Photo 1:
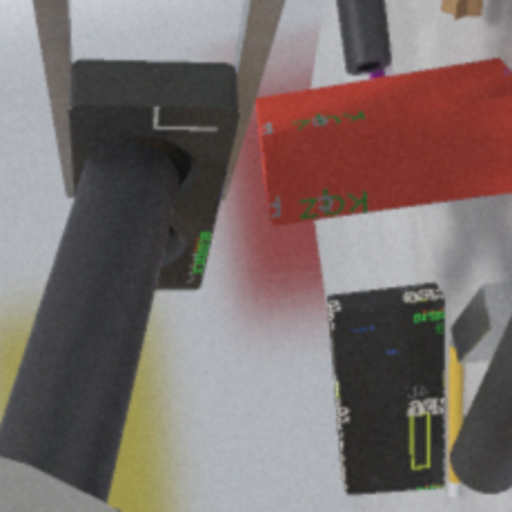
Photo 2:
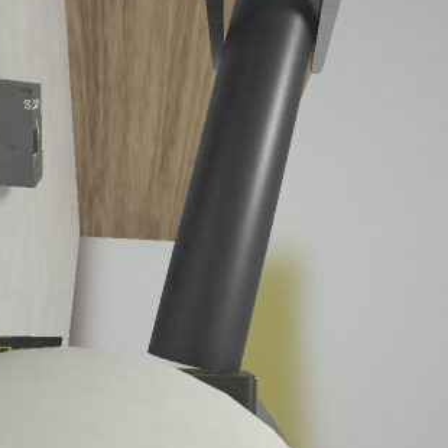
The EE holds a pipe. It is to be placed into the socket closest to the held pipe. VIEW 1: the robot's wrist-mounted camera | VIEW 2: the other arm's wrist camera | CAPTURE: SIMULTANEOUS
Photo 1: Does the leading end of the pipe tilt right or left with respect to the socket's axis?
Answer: right

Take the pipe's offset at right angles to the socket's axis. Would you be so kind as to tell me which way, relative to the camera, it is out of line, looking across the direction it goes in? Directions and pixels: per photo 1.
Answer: Toward the camera

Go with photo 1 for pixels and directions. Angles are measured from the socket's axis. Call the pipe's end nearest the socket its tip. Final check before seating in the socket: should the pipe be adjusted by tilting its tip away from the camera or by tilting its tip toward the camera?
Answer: It should be adjusted by tilting its tip 5° toward the camera.

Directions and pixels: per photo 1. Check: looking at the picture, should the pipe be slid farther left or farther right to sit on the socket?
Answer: Farther right
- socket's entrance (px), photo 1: (143, 173)
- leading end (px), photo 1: (132, 175)
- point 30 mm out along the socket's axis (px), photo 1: (143, 262)
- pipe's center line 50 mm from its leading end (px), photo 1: (91, 323)
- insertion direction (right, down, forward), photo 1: [0.01, -0.87, 0.49]
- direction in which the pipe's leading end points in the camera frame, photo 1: [0.20, -0.81, 0.54]
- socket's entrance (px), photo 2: (182, 372)
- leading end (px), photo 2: (193, 361)
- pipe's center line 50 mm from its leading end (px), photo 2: (232, 197)
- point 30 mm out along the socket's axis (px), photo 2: (187, 271)
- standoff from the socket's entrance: 3 mm
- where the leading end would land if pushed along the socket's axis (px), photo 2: (193, 372)
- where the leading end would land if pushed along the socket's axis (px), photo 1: (132, 167)

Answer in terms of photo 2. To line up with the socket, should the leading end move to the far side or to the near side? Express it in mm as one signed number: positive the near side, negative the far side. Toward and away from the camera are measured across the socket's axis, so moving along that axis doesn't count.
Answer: -3
